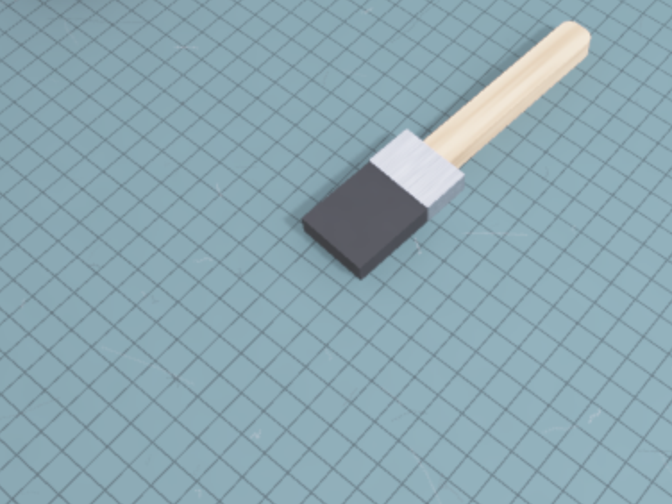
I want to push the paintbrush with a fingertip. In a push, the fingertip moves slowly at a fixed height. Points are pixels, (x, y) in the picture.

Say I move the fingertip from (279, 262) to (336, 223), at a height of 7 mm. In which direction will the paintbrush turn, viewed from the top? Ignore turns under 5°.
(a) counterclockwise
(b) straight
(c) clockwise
b

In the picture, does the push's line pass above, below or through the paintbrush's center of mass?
Through it

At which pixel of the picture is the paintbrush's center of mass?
(441, 153)
